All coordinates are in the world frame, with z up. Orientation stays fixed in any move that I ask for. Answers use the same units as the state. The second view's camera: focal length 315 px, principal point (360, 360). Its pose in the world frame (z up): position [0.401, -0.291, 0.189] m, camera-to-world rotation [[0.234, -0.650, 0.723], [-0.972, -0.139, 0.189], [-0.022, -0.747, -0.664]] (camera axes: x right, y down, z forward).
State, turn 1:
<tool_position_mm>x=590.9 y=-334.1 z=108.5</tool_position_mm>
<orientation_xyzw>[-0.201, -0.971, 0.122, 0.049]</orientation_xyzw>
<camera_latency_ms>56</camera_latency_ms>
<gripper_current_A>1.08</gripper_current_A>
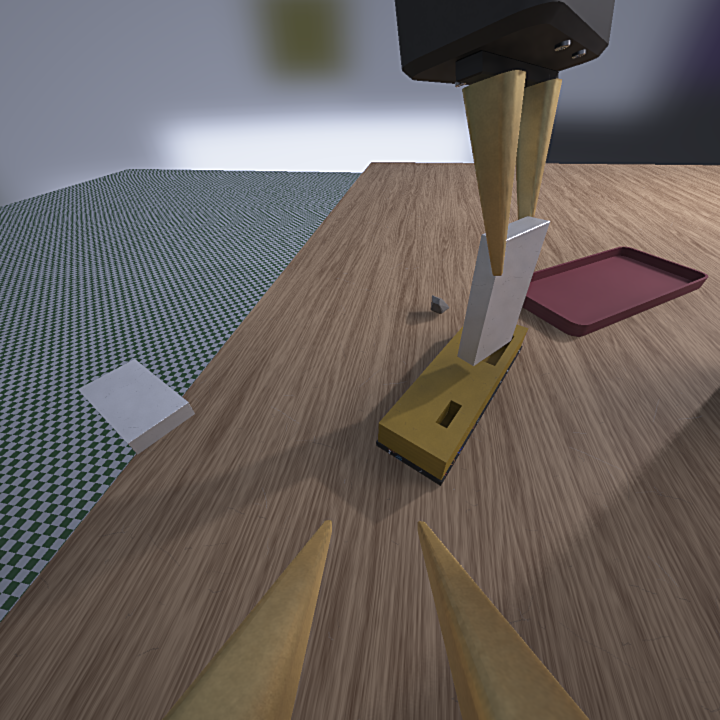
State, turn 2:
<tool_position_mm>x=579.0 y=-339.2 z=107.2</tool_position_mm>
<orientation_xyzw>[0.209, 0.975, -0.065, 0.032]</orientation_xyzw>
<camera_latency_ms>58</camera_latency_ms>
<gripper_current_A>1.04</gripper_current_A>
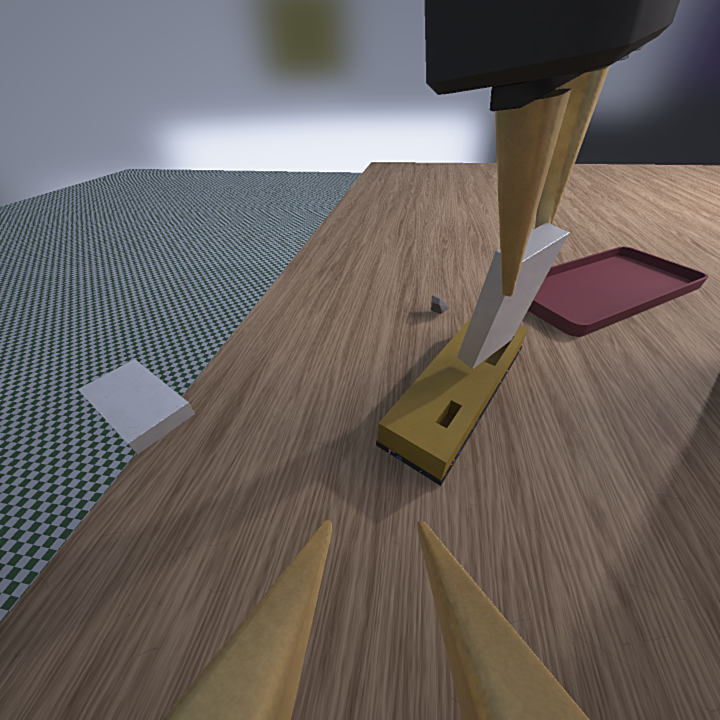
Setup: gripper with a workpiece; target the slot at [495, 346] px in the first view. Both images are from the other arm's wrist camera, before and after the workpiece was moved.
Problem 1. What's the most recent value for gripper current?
1.04 A

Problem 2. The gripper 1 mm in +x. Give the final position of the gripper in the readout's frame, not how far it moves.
x=580.0 y=-339.2 z=107.2

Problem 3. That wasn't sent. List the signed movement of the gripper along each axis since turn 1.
x=-11.9 y=-5.1 z=-1.3
